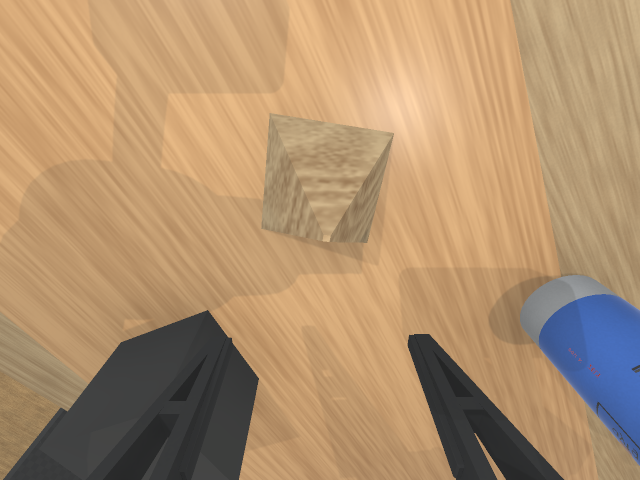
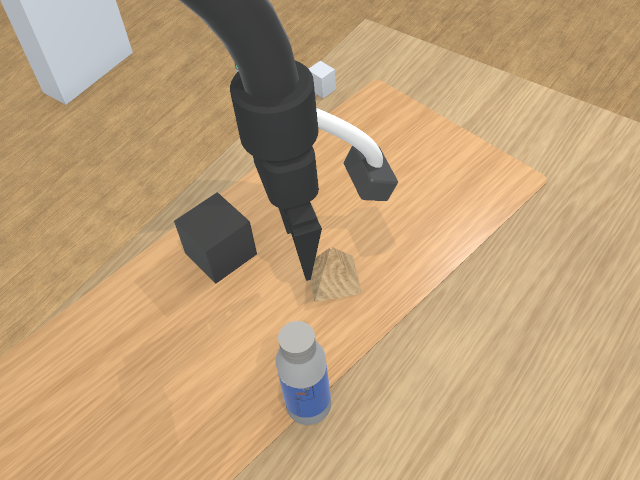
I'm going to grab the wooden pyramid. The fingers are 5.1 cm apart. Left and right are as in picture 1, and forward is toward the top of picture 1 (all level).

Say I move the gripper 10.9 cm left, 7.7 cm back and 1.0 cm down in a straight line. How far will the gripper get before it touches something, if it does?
About 7.3 cm
